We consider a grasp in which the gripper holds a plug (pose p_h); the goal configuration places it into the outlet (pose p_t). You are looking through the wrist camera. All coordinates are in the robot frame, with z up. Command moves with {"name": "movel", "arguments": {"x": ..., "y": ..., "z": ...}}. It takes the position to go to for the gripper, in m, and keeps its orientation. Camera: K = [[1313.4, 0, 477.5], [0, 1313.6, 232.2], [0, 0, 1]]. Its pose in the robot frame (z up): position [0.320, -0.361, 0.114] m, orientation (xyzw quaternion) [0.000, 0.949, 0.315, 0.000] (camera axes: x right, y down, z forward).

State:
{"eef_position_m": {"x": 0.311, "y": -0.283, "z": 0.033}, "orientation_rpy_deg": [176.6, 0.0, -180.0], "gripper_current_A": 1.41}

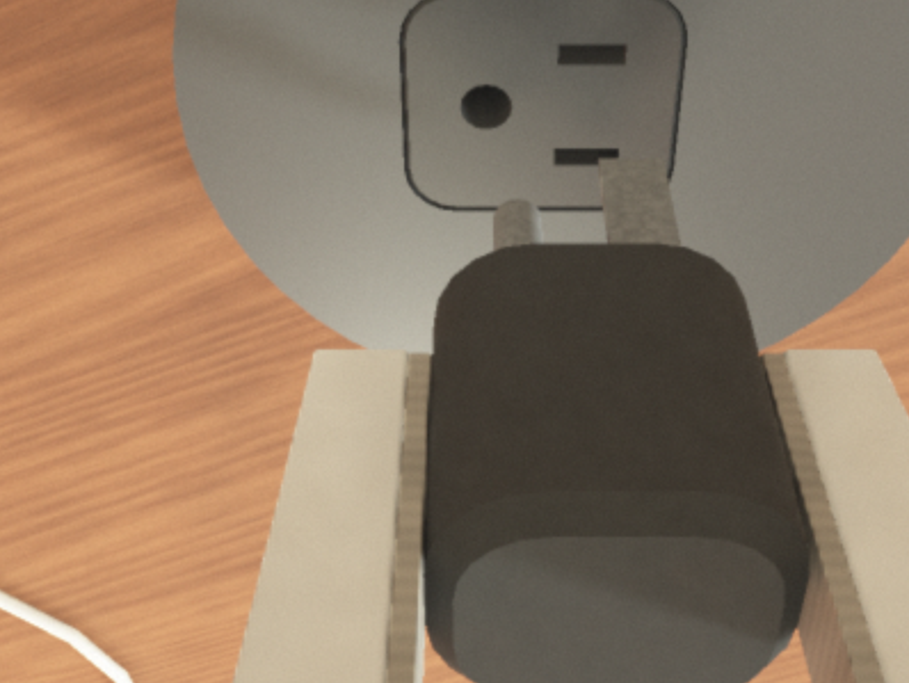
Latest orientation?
[176.6, 0.0, -180.0]
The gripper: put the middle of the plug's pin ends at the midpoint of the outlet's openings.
{"name": "movel", "arguments": {"x": 0.314, "y": -0.288, "z": 0.020}}
